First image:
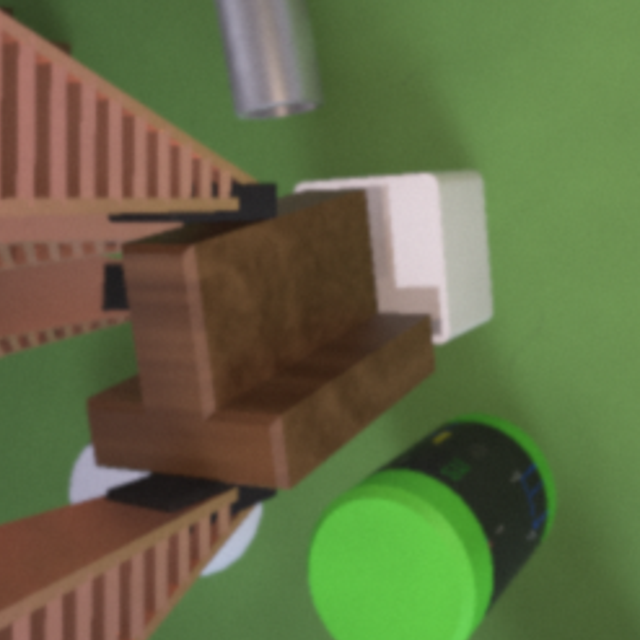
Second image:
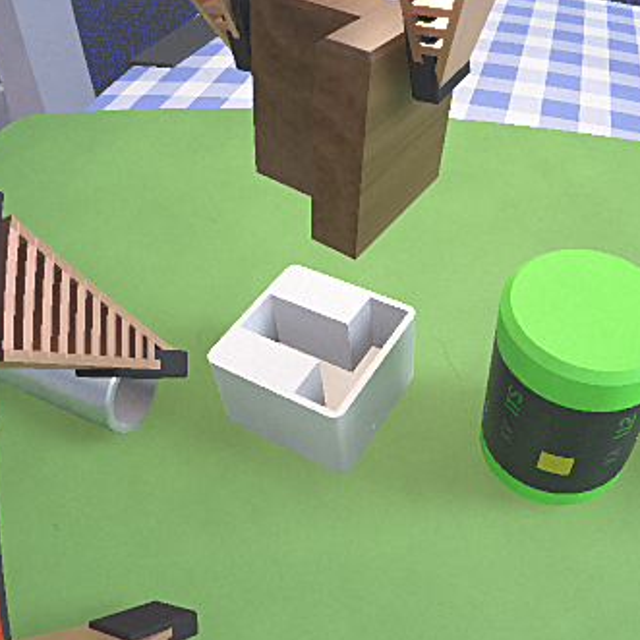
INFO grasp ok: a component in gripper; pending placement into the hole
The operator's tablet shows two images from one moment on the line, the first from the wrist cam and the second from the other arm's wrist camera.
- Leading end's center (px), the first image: [349, 276]
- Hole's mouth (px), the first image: [369, 261]
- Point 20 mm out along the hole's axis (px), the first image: [320, 273]
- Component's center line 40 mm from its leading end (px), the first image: [206, 346]
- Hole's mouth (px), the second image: [312, 333]
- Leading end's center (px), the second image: [333, 189]
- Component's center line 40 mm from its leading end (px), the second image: [341, 35]
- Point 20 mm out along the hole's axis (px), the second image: [303, 274]
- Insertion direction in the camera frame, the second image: [0.00, 0.64, 0.77]
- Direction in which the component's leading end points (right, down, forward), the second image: [-0.11, 0.59, 0.80]
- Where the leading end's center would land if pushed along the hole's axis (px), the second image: [342, 291]
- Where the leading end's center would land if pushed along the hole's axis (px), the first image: [429, 254]
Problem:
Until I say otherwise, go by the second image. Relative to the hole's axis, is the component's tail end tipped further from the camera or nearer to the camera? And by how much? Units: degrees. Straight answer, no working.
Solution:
Nearer, 4.2°
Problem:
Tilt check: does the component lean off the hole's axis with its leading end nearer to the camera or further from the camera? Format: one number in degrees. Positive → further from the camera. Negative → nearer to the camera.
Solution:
4.2
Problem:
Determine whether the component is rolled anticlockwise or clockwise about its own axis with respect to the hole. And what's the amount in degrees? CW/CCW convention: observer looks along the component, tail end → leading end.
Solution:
Clockwise, 2.7°
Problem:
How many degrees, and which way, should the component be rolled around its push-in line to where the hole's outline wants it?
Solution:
2.7° counterclockwise.
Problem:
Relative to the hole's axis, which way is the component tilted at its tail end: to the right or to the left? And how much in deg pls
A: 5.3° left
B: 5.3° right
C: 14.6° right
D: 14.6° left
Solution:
B
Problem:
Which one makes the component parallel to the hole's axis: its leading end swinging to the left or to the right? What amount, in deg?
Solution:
Right, 5.3°
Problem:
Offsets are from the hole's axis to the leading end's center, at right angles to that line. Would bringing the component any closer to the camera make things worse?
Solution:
No
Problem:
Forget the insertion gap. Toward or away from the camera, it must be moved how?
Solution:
Toward the camera
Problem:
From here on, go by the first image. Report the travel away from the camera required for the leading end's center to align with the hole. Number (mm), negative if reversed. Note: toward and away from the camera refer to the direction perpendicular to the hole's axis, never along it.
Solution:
16.3
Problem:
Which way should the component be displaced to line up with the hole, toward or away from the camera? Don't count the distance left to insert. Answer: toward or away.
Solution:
away
